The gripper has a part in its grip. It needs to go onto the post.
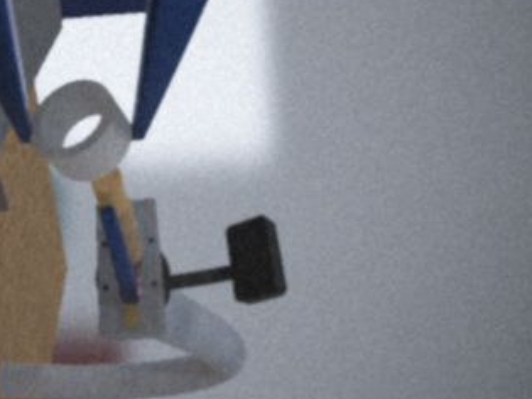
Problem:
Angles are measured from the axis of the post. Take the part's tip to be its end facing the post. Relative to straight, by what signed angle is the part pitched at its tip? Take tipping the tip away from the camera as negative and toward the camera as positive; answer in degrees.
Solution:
+4°
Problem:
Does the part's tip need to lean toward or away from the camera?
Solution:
It needs to lean away from the camera.
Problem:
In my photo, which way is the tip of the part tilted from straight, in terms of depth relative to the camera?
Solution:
Toward the camera
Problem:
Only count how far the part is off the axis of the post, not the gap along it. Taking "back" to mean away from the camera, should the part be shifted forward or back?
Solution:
back
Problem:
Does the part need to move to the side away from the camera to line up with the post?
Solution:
Yes
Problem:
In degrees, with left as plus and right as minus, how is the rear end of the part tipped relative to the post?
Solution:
+15°
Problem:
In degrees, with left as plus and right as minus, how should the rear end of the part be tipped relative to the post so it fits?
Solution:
-15°
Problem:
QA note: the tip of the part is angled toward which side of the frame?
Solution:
Right
